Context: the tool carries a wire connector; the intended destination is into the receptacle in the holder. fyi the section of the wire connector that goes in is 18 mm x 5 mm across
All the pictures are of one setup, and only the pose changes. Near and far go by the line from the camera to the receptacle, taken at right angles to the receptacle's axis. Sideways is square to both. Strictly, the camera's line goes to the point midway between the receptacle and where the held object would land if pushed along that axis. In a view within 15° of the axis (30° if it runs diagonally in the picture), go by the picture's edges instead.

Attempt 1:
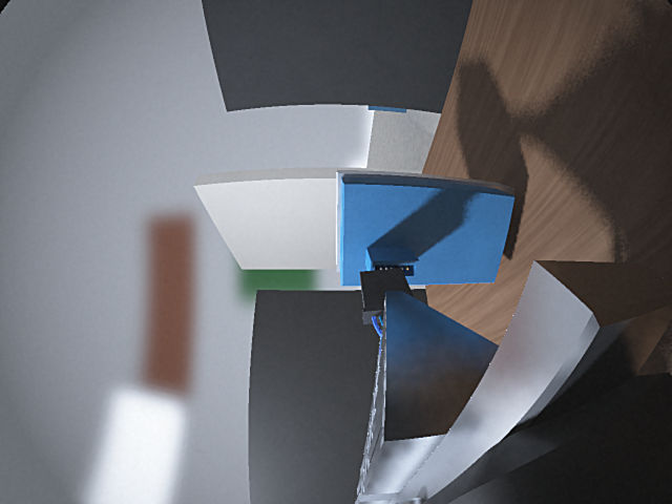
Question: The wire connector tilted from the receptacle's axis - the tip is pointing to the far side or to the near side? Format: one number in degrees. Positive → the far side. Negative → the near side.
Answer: 0
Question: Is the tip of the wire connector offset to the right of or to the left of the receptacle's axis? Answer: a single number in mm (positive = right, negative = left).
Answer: -6.4
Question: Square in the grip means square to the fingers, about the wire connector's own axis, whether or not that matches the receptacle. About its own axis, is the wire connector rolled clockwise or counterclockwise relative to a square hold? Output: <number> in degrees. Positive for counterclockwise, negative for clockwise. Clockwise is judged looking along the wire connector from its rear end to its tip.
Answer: +6
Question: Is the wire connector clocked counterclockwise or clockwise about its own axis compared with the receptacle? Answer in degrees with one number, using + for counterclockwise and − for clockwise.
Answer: +6
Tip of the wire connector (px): [380, 274]
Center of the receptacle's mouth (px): [395, 270]

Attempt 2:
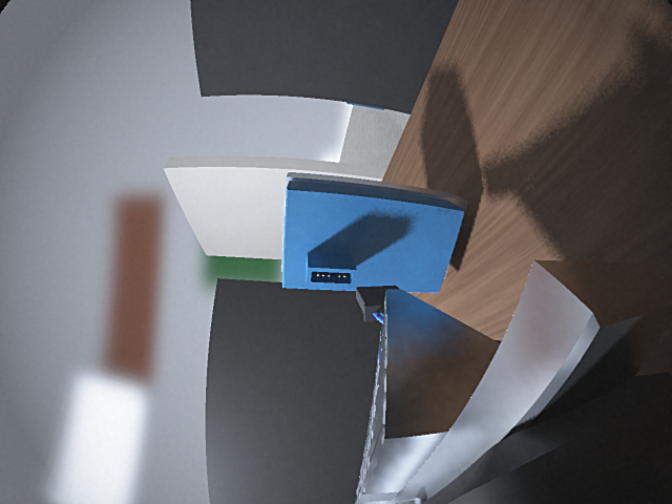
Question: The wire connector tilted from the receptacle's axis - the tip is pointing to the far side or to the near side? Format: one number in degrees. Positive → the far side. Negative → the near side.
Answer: +20
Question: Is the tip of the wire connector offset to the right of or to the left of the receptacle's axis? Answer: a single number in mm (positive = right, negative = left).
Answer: +17.0
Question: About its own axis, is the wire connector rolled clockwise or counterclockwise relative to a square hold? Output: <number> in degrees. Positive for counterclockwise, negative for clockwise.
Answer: +1
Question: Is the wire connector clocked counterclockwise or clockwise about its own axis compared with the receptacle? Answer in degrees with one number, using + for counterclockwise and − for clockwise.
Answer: +6
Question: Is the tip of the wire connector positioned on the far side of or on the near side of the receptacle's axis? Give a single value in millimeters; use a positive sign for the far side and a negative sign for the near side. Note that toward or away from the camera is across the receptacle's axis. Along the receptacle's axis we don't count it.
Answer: +7.6
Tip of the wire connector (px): [376, 291]
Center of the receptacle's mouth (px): [331, 277]

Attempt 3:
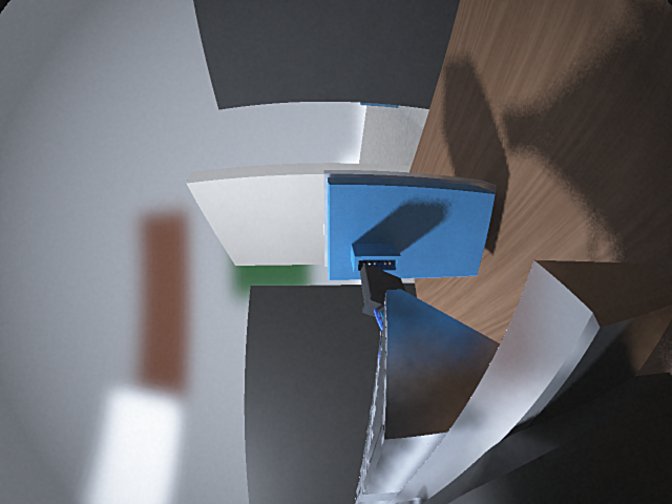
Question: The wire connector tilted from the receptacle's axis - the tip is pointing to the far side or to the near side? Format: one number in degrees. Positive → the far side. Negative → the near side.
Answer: +2
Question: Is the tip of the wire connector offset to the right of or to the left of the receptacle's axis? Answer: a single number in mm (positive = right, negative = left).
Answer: -0.5
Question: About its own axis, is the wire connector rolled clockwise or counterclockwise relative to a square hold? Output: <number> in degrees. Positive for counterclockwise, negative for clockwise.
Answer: -24
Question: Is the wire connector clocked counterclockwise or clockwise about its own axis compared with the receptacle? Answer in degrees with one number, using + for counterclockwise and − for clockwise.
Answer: -24
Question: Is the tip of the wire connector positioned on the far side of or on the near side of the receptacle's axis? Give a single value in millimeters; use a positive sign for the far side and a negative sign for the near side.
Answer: -1.8
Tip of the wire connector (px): [380, 275]
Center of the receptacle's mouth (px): [377, 265]

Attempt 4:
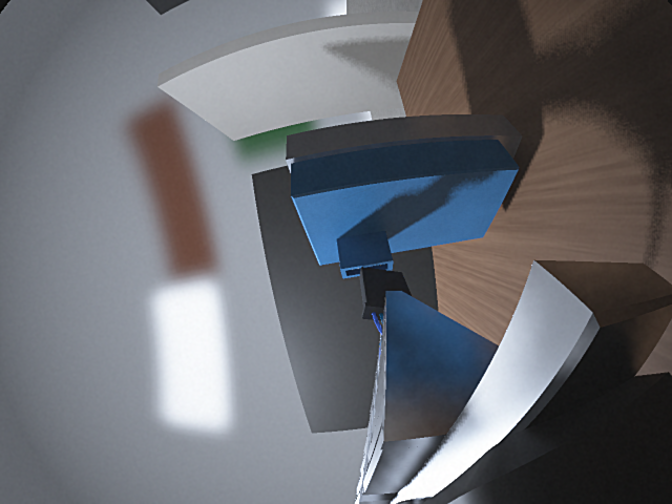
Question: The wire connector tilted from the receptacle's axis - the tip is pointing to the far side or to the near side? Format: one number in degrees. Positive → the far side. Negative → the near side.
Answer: +35
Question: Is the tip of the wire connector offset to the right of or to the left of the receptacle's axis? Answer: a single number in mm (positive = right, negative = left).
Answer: +5.3
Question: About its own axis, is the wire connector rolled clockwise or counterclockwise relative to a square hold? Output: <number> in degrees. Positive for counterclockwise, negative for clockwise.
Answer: -8
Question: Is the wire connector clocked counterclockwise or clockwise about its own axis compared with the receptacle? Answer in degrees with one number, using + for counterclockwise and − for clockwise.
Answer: -18
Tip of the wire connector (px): [380, 274]
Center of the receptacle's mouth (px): [367, 269]

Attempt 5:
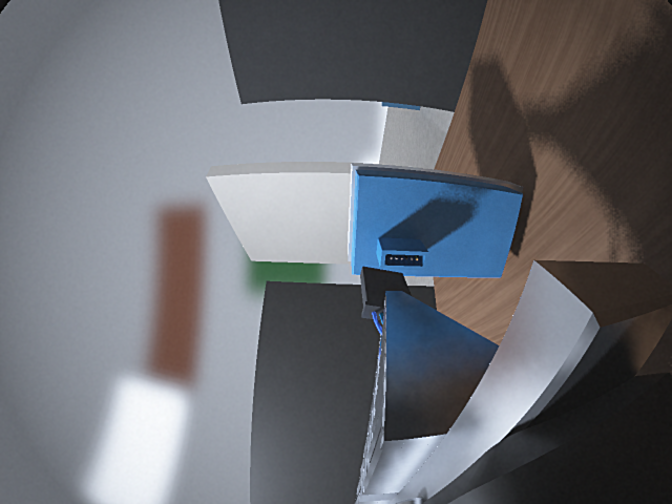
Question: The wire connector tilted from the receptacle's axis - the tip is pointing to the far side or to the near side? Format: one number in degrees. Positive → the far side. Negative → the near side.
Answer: 0
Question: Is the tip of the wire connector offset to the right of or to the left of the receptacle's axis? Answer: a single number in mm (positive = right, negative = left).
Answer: -11.8
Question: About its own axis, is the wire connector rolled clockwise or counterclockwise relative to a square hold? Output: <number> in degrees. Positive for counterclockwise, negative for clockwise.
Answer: -10
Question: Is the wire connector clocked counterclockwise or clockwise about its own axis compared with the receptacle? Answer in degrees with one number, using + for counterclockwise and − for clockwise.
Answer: -9
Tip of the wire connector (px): [381, 274]
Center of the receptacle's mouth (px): [405, 260]

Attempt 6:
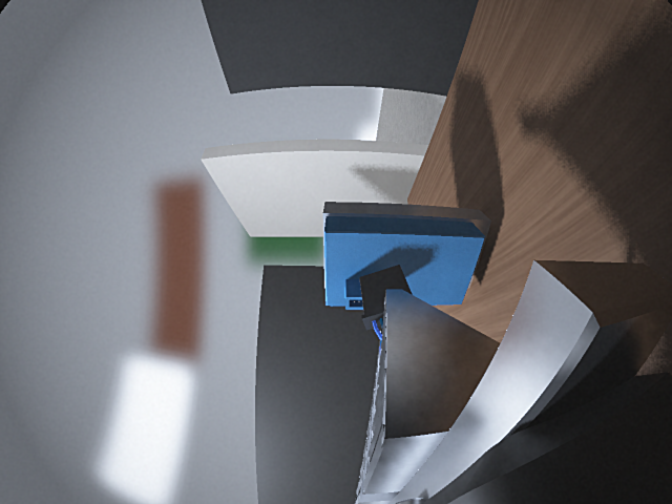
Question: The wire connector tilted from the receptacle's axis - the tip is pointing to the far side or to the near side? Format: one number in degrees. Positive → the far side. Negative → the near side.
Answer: +7
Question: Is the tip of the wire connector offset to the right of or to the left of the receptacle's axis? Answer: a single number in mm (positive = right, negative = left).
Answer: +9.0
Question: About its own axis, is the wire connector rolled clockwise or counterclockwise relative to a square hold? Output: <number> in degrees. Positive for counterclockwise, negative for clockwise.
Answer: +21
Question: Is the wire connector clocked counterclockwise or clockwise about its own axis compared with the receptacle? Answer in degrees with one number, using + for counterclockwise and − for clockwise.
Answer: +21
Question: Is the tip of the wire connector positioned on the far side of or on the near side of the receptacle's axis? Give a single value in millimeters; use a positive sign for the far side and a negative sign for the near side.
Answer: -30.2
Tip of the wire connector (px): [380, 275]
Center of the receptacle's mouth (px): [366, 303]
